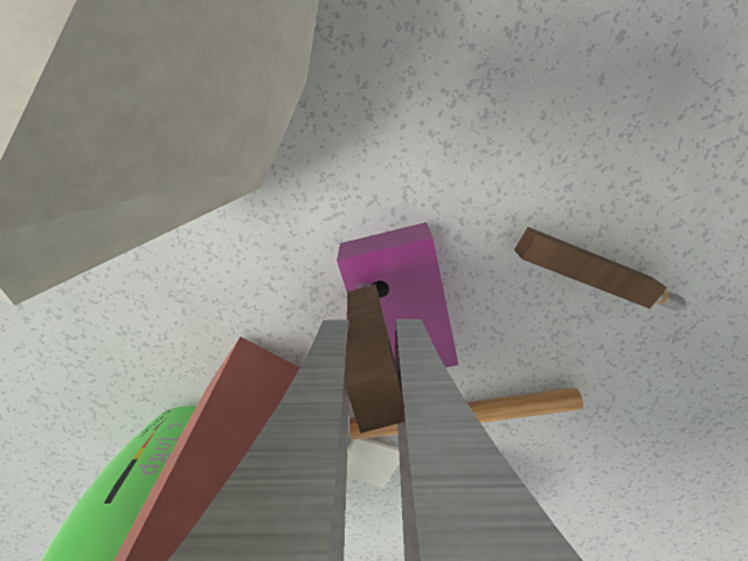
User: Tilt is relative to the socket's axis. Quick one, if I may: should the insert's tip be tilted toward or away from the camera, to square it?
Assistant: Toward

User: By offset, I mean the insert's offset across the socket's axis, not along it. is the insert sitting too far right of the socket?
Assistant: no

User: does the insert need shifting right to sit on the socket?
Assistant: yes

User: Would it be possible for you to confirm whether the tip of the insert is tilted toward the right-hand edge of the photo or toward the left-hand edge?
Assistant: It is tilted toward the left-hand edge.
